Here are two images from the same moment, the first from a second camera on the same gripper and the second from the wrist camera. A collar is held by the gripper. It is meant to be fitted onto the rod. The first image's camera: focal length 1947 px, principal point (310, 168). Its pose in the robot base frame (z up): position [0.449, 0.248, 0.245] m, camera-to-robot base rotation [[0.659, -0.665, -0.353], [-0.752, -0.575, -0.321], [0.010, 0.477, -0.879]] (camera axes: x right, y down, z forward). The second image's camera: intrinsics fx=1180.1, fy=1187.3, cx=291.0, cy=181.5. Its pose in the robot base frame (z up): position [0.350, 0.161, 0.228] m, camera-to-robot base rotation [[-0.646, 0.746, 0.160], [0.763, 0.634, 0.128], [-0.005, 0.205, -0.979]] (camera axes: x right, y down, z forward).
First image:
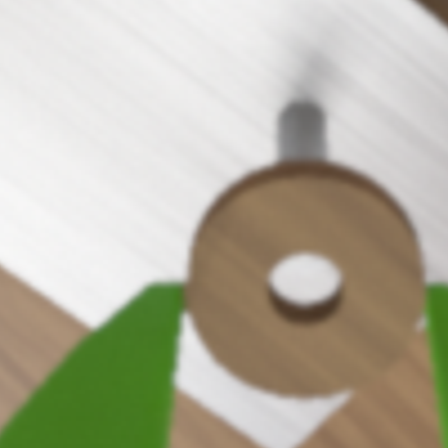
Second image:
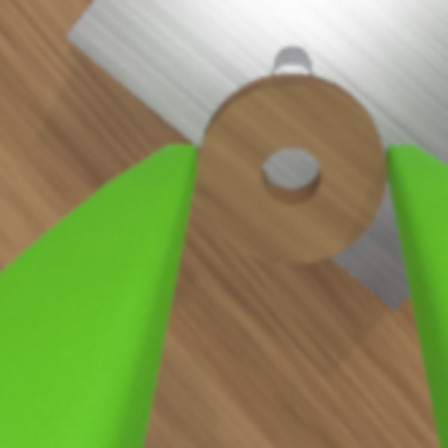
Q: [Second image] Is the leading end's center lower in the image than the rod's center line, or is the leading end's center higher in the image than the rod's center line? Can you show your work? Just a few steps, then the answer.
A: Leading end at (291, 161), rod at (291, 87)
Gap along the axis ≈ 15.7 mm
Pushed straight on, it lands at (292, 140)
Its miss has a component of 52.7 px down in the image
Scale that way ≈ 7.01 px/mm
Offset = 52.7 / 7.01 = 7.5 mm
Final answer: Lower
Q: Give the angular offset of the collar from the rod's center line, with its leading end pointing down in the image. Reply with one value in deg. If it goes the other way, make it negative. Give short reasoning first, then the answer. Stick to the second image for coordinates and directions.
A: Leading end at (291, 161)
10 mm back along its center line: (291, 188)
If it were straight, that would be at (291, 176)
The difference has a component of 12.1 px down in the image
At about 8.1 px/mm, that's 12.1 / 8.1 = 1.5 mm
Its back end leans asin(1.5 / 10) = 9° that way, so its leading end points up in the image
Final answer: -9
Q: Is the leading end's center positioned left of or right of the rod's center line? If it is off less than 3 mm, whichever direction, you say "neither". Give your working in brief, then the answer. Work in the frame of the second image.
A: Leading end at (291, 161), rod at (291, 87)
Gap along the axis ≈ 15.7 mm
Pushed straight on, it lands at (292, 140)
Its miss has a component of 0.2 px right
Scale that way ≈ 7.04 px/mm
Offset = 0.2 / 7.04 = 0.0 mm
Final answer: neither
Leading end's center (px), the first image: (305, 268)
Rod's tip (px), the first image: (303, 251)
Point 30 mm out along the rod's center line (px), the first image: (305, 411)
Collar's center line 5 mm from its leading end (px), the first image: (305, 287)
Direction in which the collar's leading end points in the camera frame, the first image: [-0.01, -0.34, 0.94]
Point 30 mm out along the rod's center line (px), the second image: (290, 120)
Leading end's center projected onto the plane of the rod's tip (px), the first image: (304, 192)
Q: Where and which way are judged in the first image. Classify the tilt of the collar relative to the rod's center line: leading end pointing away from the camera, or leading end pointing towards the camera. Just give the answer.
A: Away
